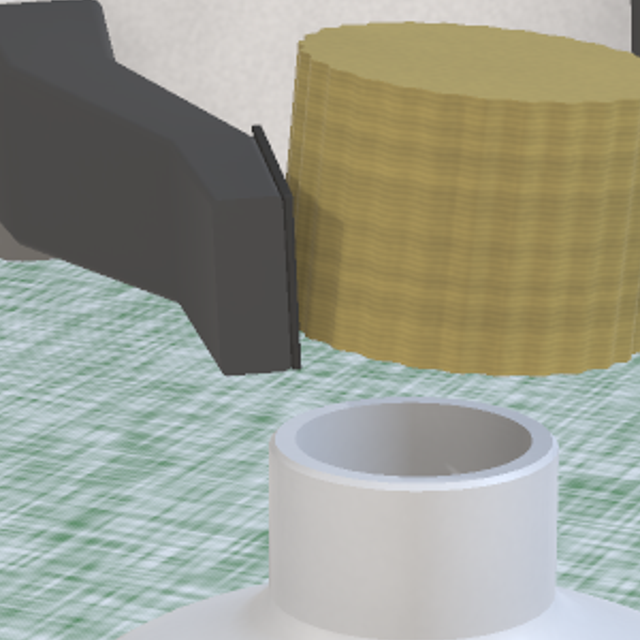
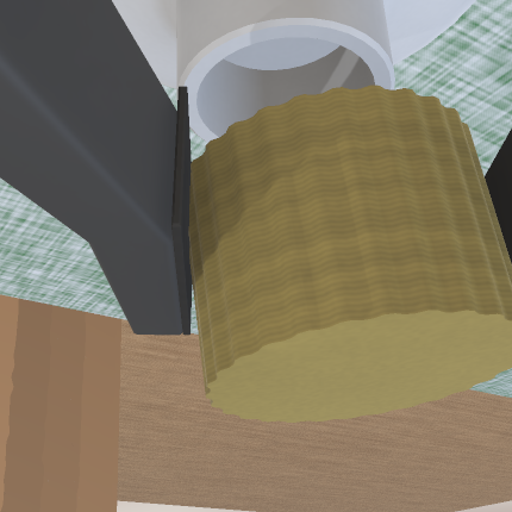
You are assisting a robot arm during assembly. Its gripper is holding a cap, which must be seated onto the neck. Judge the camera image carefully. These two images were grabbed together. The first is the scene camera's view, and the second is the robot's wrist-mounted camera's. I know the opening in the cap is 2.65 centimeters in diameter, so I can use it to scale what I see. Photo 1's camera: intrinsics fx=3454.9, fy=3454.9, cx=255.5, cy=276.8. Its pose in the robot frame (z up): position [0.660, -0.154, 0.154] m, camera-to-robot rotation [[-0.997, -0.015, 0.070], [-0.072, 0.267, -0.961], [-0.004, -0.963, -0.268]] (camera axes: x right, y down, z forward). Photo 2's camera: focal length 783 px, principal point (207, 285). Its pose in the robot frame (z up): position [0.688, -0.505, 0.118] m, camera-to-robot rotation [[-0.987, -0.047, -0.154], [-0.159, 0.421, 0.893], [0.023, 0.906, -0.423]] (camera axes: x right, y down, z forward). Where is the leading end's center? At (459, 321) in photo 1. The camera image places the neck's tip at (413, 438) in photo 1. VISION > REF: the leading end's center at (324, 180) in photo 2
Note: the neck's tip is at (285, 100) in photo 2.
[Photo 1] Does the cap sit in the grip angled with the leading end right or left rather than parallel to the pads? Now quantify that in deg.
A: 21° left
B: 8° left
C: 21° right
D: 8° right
B

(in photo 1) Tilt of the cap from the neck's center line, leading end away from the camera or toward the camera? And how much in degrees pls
1° toward

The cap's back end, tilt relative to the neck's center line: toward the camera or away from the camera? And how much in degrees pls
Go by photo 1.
1° away

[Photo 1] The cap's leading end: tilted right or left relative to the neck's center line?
left

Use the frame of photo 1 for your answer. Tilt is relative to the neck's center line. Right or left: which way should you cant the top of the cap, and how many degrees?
Left, 5 degrees
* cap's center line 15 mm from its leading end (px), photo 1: (477, 149)
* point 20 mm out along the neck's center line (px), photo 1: (415, 211)
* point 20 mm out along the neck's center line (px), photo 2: (297, 255)
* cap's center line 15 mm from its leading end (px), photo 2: (350, 305)
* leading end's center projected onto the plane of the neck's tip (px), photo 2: (317, 103)
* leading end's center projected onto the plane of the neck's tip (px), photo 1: (457, 439)
